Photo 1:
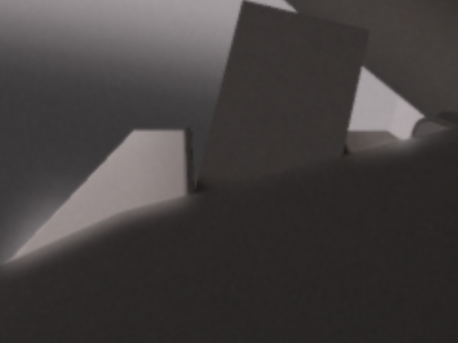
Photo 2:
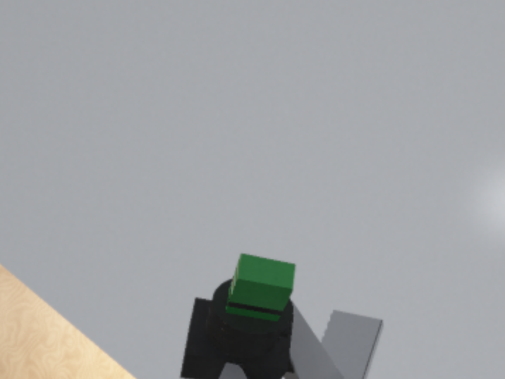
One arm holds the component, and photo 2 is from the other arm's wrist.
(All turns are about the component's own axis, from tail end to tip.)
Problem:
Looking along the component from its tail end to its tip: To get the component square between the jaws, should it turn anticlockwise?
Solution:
Yes

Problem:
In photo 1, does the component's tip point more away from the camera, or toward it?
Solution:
Away
